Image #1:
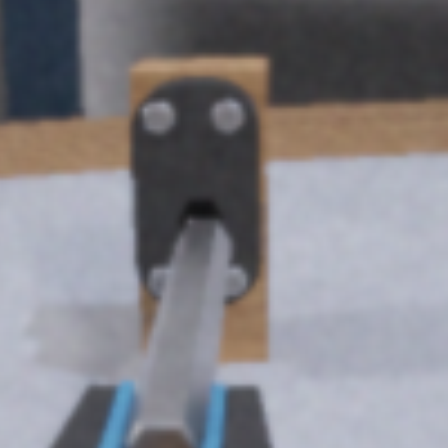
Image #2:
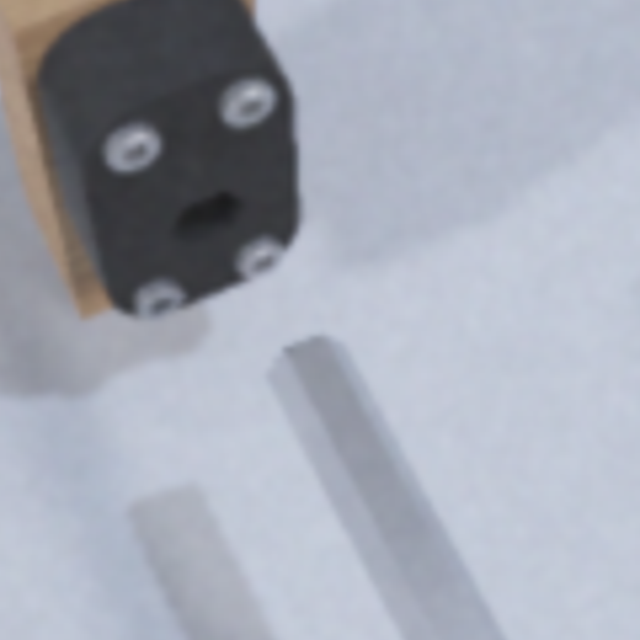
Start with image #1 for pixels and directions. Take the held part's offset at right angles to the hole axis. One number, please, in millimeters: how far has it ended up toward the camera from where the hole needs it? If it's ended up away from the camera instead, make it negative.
+2 mm

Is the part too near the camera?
Yes

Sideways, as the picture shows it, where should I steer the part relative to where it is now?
Further left

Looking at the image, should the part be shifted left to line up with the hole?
Yes

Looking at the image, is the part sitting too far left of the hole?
No
